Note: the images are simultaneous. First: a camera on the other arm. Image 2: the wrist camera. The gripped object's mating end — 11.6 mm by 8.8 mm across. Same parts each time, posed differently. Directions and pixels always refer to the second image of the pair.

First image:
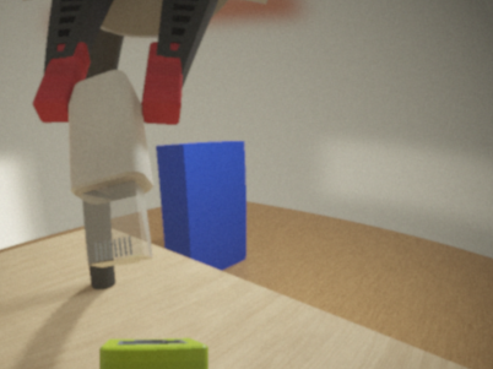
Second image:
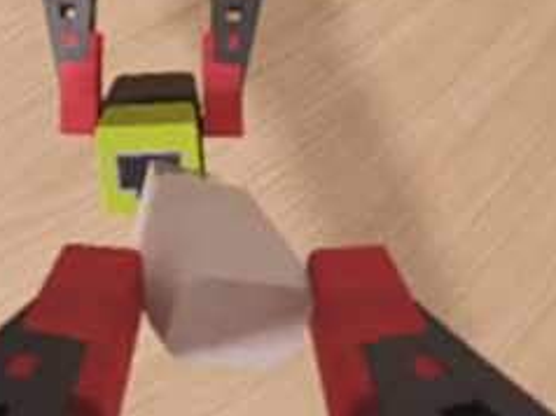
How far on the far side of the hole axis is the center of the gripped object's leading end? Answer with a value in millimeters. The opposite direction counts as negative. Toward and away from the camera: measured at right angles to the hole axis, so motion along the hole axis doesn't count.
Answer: -4.4
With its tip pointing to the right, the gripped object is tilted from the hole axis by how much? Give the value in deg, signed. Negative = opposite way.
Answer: -7
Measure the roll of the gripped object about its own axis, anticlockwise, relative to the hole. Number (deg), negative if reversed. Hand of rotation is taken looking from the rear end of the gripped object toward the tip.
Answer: -19
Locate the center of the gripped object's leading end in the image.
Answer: [180, 184]
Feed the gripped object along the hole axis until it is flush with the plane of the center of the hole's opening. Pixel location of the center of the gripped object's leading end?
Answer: [179, 152]

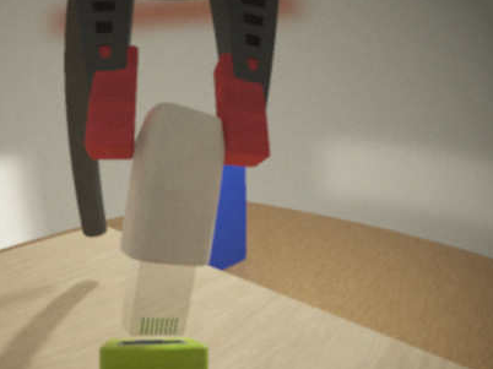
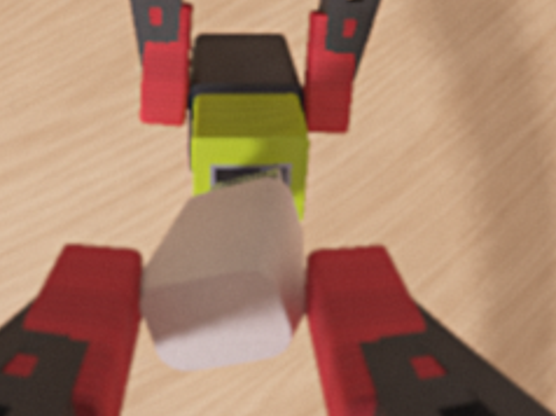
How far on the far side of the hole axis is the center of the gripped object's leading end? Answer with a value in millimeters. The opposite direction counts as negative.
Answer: 0.0
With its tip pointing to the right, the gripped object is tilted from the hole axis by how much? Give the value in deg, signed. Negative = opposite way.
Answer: 6
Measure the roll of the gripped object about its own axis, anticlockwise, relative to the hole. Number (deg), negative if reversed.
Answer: 18
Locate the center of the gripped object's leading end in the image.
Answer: [250, 193]
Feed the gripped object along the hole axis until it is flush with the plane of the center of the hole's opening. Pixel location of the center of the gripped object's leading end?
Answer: [249, 185]

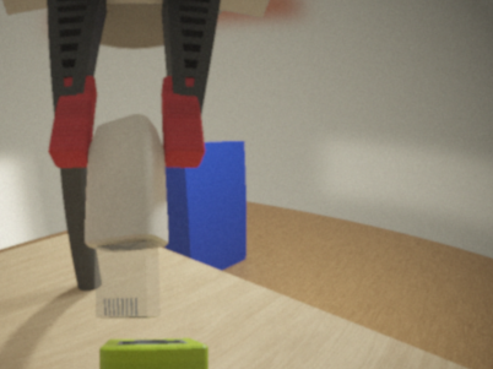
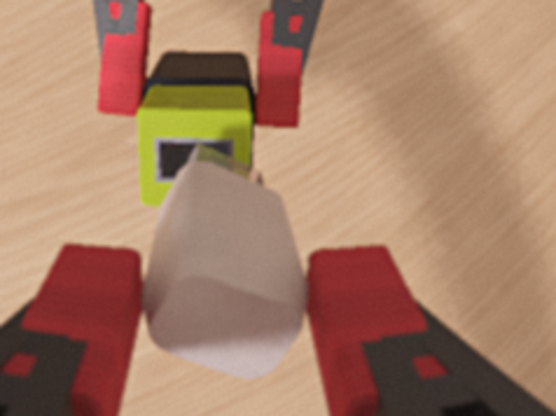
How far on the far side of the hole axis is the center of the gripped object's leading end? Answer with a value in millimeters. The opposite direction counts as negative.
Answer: -0.4
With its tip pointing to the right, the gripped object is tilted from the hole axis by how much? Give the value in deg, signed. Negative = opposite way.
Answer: -1
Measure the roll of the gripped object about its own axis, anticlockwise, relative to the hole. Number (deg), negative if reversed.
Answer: -26
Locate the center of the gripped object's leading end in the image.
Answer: [220, 172]
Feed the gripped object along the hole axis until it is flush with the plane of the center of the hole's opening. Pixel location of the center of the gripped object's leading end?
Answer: [221, 161]

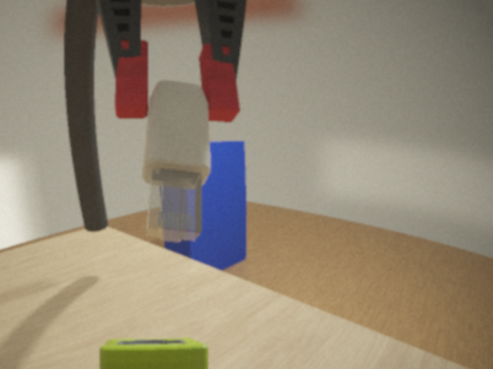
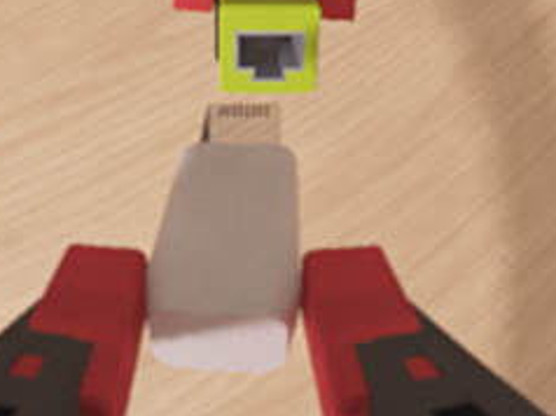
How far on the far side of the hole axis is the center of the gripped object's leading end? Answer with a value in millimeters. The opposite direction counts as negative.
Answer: 1.8
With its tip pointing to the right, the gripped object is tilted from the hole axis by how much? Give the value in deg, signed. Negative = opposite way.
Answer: 5
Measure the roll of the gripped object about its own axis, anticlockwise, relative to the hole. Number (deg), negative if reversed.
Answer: 2
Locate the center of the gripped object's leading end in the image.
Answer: [245, 120]
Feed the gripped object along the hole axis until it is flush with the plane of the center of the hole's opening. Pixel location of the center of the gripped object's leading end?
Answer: [243, 62]
